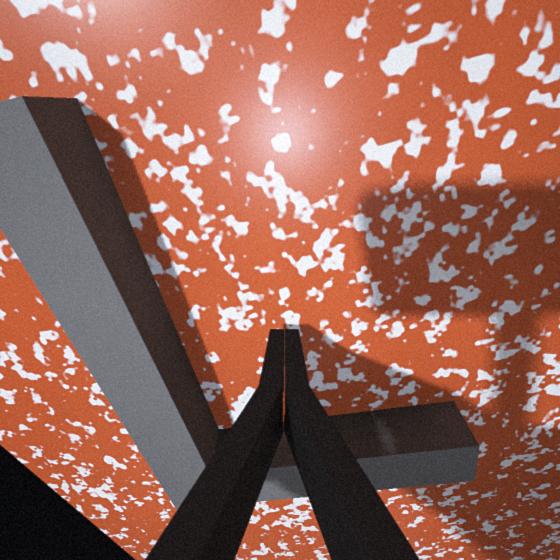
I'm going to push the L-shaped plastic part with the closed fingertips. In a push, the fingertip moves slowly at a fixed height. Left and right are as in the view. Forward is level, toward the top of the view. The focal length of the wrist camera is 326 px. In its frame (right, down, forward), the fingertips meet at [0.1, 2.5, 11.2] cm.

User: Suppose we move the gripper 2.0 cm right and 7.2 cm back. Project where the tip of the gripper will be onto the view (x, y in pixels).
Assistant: [327, 477]

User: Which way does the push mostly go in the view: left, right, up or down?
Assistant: down

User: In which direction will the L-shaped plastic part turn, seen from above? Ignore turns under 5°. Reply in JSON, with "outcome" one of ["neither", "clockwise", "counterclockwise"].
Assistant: {"outcome": "clockwise"}

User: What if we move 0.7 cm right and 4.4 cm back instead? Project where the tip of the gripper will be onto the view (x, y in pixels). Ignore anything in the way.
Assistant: [300, 435]
